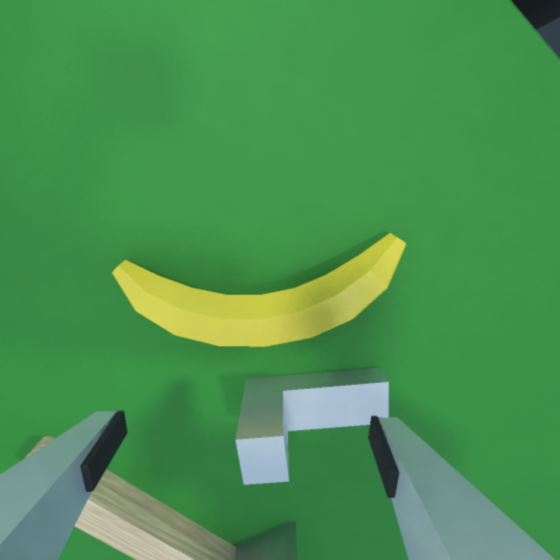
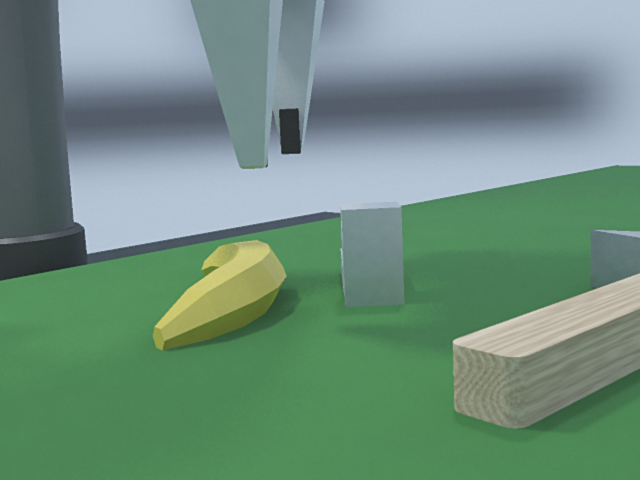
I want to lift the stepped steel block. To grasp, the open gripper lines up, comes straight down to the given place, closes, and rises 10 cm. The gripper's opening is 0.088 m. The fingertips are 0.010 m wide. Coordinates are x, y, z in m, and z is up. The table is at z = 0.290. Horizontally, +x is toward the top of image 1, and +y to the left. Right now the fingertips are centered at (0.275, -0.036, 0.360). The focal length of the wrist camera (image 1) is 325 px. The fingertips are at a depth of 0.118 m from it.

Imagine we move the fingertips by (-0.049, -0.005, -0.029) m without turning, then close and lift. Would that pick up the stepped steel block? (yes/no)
yes

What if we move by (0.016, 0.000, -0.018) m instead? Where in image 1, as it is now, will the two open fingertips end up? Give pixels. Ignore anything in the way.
(140, 356) and (361, 361)

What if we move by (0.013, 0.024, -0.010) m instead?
(68, 373) and (301, 378)
